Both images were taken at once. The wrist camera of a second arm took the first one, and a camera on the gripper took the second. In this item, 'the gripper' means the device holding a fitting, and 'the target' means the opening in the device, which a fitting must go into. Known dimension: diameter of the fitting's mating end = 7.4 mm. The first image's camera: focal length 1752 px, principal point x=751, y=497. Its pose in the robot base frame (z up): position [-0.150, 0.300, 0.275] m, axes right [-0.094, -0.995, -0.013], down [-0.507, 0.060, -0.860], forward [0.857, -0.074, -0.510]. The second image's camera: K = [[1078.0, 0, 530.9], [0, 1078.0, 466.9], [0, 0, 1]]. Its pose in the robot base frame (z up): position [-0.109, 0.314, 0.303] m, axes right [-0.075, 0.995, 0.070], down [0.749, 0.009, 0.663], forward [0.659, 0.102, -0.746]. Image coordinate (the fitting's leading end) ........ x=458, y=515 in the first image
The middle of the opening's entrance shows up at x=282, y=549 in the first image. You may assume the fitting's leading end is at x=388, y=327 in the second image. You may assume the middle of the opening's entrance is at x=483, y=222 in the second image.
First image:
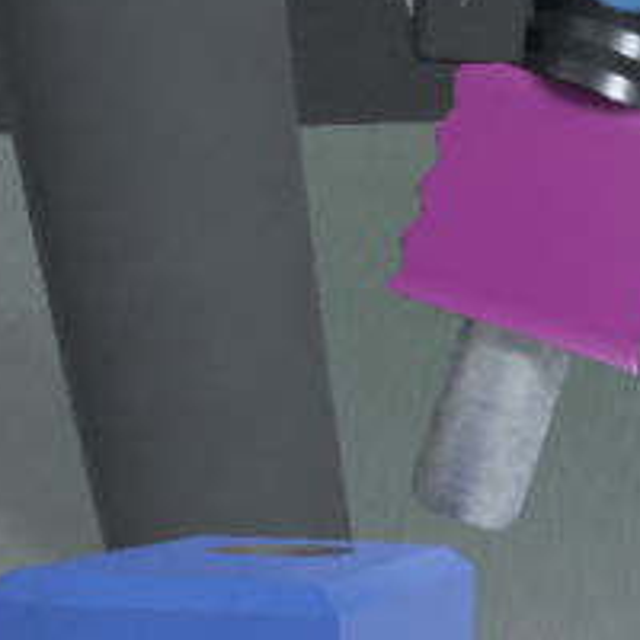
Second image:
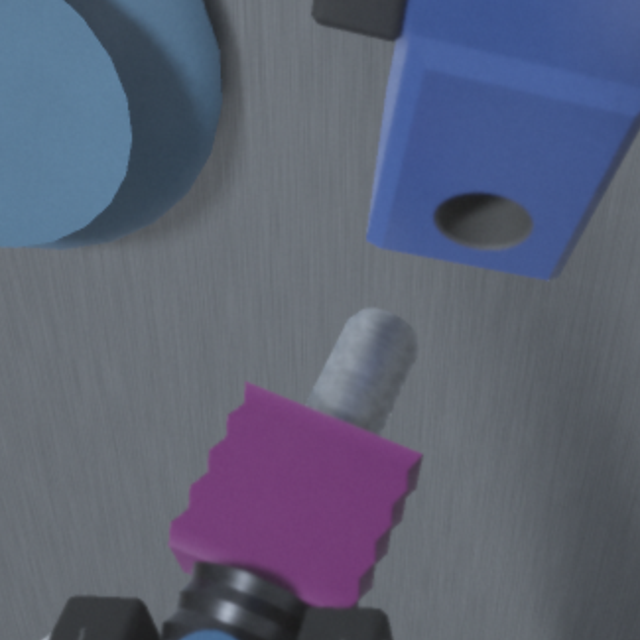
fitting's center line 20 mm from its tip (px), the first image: x=554, y=228
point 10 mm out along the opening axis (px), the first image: x=286, y=370
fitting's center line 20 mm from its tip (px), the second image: x=300, y=508
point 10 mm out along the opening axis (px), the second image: x=473, y=329
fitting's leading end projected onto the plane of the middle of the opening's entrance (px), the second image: x=389, y=317
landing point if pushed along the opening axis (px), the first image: x=458, y=530

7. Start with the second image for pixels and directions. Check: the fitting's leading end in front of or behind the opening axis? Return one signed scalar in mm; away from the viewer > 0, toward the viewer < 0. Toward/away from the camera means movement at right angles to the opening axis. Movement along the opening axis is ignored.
18.1

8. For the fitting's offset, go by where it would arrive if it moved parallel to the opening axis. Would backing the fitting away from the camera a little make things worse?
Yes
